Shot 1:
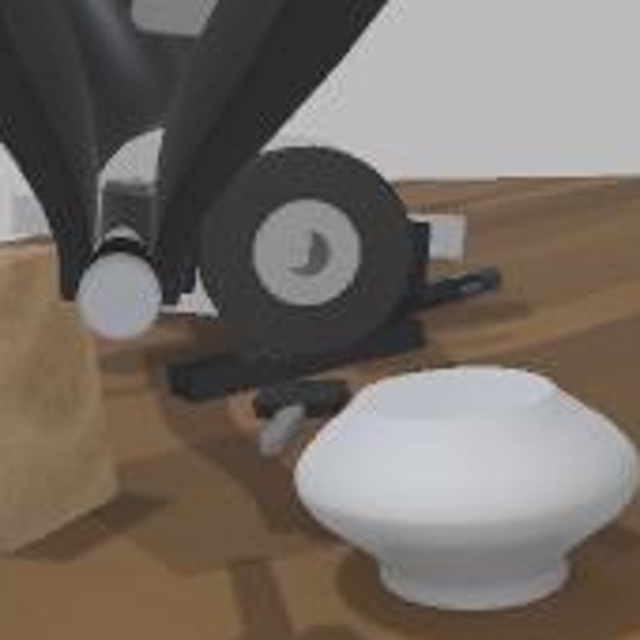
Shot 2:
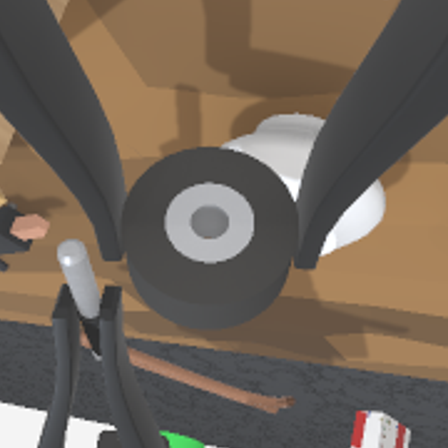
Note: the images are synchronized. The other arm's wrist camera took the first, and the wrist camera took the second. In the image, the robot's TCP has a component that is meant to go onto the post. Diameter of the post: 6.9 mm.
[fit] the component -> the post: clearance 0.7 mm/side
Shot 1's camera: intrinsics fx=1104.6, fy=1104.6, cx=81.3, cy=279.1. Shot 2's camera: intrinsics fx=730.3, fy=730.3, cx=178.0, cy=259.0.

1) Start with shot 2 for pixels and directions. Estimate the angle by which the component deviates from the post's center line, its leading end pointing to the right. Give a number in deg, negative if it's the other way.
0

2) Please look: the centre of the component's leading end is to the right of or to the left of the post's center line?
Right

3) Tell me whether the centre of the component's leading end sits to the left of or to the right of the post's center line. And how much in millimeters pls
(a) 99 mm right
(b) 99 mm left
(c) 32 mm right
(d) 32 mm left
c

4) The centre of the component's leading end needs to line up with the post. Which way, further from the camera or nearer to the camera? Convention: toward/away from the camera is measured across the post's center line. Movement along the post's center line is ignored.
Further

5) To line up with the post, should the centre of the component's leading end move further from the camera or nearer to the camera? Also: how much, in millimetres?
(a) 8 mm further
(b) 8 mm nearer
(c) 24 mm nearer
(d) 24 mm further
a
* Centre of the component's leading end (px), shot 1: (306, 253)
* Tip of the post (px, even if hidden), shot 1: (122, 246)
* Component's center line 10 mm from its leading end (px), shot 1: (298, 249)
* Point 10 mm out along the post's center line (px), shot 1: (122, 242)
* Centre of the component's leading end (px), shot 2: (208, 253)
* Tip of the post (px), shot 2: (70, 249)
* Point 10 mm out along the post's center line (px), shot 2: (63, 230)
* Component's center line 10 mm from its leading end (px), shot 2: (209, 234)
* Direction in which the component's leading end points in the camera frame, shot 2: [0.02, 0.42, 0.91]
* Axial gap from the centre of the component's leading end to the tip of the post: 2 mm
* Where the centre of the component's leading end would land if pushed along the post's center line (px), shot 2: (208, 257)
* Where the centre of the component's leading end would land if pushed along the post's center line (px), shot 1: (308, 254)
